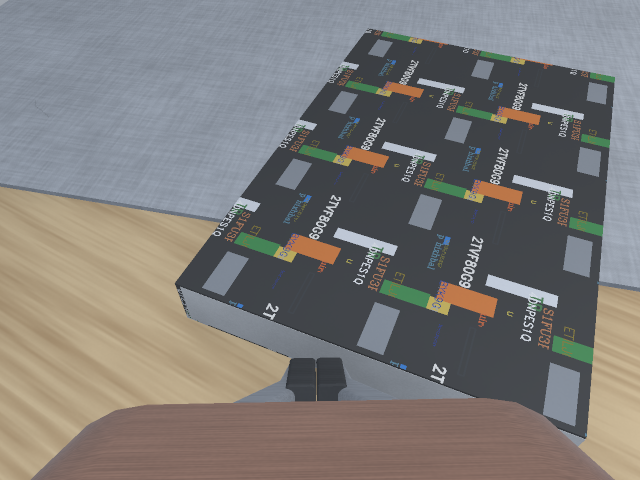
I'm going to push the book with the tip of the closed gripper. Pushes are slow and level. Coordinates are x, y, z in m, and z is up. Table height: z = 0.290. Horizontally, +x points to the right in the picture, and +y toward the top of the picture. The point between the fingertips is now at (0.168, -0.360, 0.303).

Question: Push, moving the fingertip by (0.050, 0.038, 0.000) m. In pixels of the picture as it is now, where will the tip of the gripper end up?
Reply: (450, 299)

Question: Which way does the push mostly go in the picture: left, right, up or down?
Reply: right

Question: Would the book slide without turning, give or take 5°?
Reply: No.

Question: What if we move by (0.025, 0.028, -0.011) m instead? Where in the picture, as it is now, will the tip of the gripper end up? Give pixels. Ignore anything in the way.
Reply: (382, 337)

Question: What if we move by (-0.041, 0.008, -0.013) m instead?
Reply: (200, 390)

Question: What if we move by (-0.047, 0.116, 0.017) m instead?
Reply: (211, 133)

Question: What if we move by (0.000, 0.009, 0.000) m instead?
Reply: (316, 370)

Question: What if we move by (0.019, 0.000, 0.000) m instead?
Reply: (376, 396)
